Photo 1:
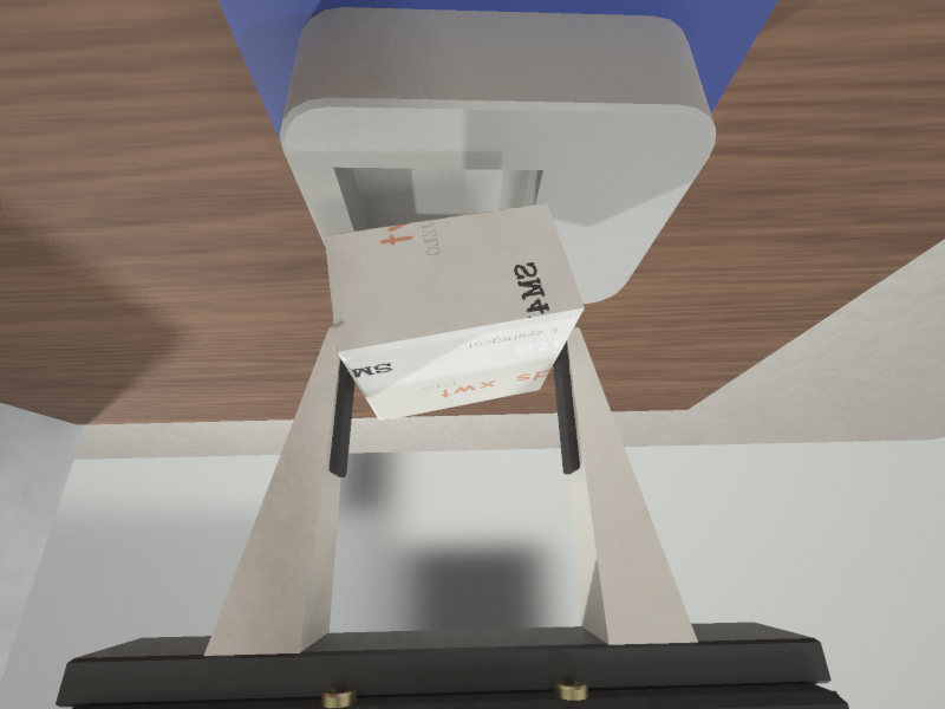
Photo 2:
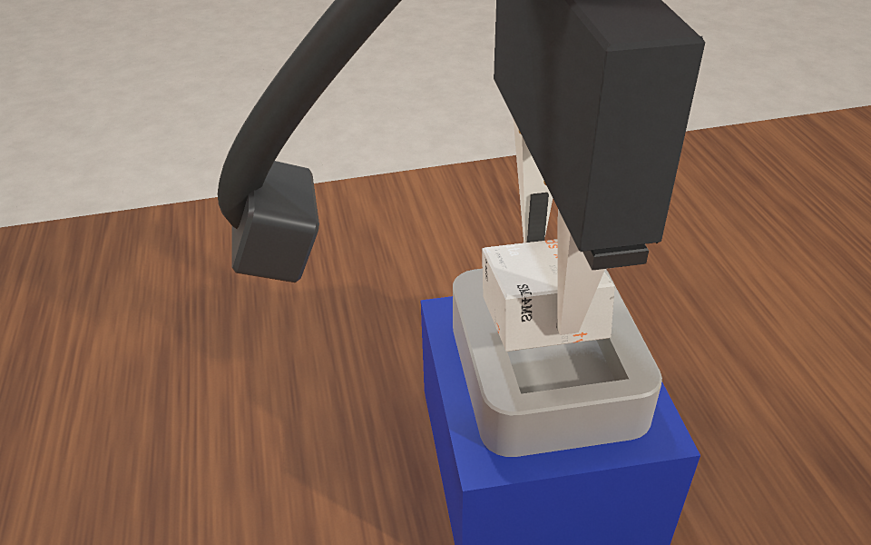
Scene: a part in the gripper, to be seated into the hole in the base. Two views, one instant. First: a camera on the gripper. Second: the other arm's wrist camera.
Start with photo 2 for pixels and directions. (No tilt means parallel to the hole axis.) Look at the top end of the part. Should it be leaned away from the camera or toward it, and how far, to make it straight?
Toward the camera, 11 degrees
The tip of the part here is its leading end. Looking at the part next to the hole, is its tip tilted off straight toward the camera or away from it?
Its tip is tilted off toward the camera.
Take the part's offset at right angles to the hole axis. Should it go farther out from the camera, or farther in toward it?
Farther out from the camera, 2.6 mm.
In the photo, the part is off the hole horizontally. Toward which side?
The left side
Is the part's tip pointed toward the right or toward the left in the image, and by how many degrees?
Toward the right, 4°
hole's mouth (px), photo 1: [442, 235]
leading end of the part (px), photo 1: [441, 277]
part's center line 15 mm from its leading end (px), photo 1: [454, 335]
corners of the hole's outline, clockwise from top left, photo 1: [333, 167], [543, 170], [517, 282], [370, 281]
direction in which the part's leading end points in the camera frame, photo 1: [-0.21, -0.90, 0.37]
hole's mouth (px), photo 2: [559, 346]
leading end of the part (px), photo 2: [543, 317]
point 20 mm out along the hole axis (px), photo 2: [563, 312]
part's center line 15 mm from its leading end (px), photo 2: [544, 285]
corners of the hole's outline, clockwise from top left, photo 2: [496, 317], [593, 304], [629, 378], [521, 393]
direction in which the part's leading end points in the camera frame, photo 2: [0.05, 0.87, 0.48]
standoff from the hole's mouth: 18.1 mm
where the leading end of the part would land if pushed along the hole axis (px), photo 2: [540, 348]
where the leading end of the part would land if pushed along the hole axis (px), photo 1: [442, 214]
